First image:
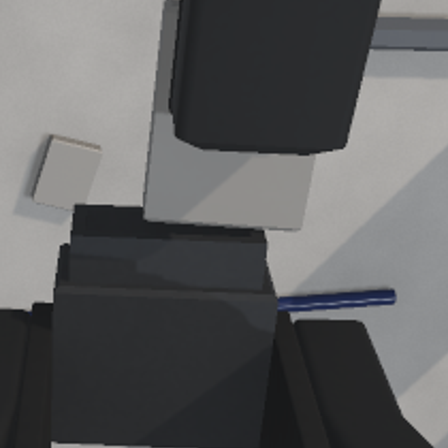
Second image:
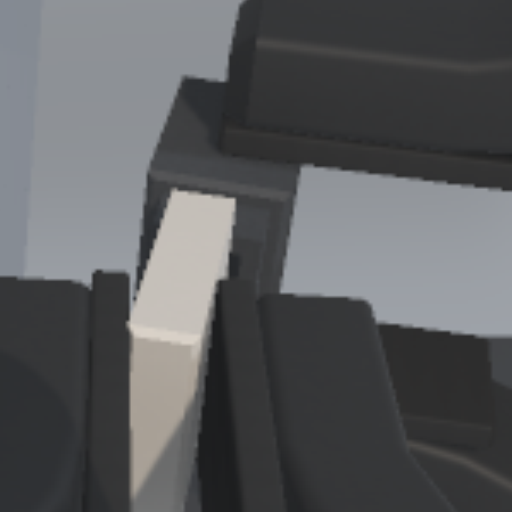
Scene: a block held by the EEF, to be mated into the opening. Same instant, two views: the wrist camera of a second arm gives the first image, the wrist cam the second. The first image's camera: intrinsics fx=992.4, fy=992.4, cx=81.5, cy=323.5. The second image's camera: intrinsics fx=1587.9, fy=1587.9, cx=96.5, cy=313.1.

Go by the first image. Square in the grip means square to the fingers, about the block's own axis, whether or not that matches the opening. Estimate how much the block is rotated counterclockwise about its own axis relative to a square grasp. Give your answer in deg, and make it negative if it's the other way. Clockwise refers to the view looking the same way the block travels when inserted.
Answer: 0
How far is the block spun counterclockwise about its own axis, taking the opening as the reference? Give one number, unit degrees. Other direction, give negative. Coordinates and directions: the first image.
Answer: 1
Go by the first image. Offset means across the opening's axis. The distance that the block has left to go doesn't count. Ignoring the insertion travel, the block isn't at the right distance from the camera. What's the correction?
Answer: Bring it closer to the camera.
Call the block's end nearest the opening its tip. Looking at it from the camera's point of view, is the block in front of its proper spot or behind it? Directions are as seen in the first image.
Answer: behind
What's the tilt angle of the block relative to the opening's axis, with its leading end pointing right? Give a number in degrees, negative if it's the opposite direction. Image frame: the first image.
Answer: -2
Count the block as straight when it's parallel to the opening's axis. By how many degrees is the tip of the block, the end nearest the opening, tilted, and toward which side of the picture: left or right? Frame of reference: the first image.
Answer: 2° to the left
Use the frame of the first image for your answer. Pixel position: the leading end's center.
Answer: [219, 219]
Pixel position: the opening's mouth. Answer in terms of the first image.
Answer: [167, 222]
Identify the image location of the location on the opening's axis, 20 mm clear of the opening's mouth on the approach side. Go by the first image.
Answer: [182, 19]
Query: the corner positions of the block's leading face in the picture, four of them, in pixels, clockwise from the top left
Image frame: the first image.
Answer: [147, 206], [289, 216], [294, 231], [148, 221]
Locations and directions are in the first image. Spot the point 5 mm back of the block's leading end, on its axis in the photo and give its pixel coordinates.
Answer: [226, 172]
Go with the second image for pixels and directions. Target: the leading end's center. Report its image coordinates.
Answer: [194, 283]
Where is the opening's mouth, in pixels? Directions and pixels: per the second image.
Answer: [193, 338]
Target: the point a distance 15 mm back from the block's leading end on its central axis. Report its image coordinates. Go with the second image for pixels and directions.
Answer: [165, 389]
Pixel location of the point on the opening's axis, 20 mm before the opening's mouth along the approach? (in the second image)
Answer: [149, 499]
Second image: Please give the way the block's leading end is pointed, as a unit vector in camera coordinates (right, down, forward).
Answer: [0.18, -0.49, 0.85]
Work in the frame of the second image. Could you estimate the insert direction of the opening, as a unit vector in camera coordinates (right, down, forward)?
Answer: [0.20, -0.52, 0.83]
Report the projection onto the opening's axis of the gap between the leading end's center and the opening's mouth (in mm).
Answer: 0.5
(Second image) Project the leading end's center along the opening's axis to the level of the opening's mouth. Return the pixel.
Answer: [195, 280]
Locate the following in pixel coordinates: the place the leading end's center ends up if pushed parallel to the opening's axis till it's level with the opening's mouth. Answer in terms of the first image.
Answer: [219, 223]
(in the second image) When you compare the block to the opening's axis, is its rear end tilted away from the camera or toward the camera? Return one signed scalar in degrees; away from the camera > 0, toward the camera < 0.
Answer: -2
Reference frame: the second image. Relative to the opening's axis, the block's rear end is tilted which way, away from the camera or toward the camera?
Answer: Toward
